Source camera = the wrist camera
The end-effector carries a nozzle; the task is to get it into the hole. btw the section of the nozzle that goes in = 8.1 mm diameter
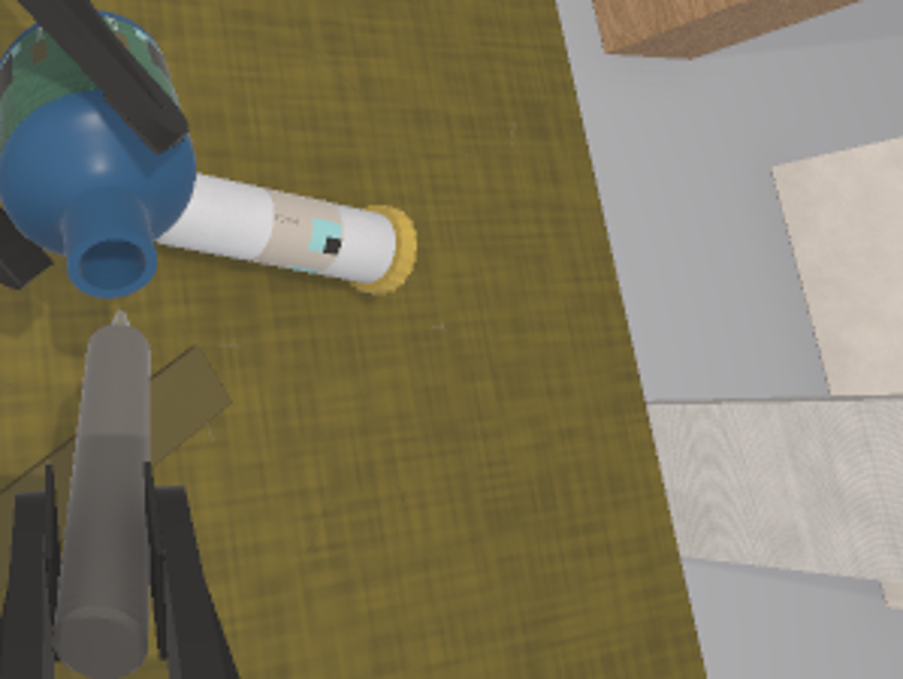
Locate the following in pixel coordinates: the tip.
[121, 313]

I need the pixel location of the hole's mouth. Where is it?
[112, 265]

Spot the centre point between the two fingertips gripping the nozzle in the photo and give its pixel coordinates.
[101, 513]

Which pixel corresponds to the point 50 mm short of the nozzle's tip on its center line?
[112, 449]

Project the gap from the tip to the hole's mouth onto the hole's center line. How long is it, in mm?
14.4 mm

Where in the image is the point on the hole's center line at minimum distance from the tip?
[120, 307]

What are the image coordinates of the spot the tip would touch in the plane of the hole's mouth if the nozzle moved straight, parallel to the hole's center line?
[113, 270]

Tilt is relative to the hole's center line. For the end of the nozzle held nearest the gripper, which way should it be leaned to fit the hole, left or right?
right

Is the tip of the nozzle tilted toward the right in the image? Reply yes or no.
yes

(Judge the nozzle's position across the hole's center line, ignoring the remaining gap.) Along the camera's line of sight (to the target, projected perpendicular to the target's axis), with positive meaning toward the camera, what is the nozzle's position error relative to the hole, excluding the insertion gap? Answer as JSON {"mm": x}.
{"mm": -1.6}

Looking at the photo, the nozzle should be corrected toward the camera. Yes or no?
Yes

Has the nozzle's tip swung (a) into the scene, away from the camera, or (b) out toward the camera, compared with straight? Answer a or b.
a
